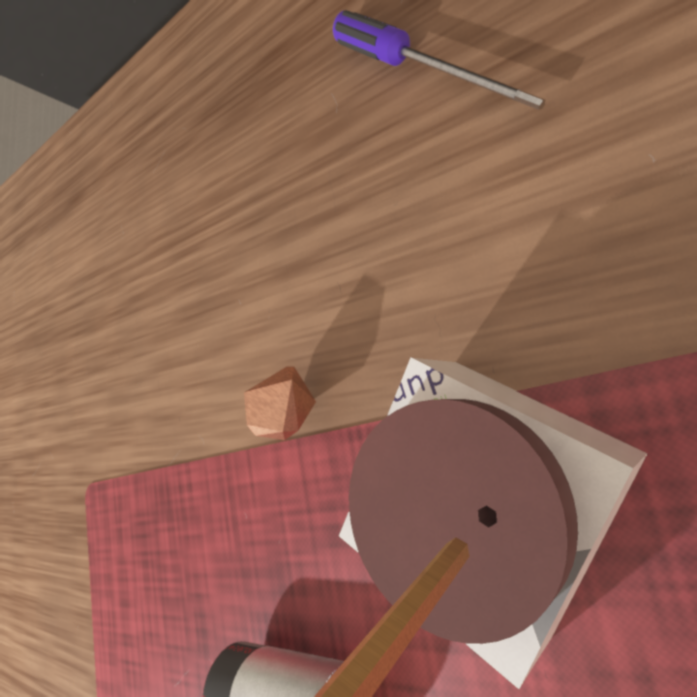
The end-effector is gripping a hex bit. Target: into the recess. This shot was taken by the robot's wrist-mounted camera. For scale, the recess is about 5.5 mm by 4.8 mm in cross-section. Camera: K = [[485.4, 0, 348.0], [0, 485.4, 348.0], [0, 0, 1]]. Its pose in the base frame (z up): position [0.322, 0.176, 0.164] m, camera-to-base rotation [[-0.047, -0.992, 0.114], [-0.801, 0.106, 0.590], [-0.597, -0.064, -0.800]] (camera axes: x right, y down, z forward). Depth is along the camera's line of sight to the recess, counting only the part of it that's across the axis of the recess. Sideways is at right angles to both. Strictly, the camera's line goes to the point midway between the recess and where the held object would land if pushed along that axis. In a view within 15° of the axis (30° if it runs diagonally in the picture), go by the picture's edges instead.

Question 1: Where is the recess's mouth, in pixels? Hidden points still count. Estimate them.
[487, 516]
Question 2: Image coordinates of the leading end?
[458, 549]
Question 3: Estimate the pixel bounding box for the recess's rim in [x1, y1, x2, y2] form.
[477, 505, 497, 527]
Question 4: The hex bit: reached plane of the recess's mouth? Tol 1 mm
no
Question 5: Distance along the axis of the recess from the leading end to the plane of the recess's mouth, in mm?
25.7 mm
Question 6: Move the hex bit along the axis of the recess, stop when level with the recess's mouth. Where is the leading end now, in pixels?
[501, 521]
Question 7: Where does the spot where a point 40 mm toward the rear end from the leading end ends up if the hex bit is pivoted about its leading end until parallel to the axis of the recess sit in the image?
[338, 626]
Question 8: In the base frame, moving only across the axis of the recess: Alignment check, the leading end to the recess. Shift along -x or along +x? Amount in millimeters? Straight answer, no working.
+x, 0.9 mm
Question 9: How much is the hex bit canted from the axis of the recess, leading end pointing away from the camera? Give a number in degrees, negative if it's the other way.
4
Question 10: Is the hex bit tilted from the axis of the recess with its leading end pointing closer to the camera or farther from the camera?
farther
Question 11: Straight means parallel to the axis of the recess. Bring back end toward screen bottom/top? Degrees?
Toward screen top, 8°
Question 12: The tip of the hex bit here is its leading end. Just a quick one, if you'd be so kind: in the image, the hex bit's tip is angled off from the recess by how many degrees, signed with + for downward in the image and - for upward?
-8°
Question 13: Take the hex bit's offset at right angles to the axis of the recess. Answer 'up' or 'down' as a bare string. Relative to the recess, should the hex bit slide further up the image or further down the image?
up
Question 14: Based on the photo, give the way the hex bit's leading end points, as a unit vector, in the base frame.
[0.07, 0.14, -0.99]
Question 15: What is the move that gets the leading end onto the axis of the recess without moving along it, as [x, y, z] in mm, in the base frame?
[0.9, 3.6, 0.0]
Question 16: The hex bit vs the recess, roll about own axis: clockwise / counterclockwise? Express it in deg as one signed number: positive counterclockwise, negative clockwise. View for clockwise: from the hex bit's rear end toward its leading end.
3
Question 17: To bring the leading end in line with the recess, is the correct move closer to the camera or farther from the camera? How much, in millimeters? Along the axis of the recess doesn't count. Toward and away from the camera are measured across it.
farther, 2.5 mm
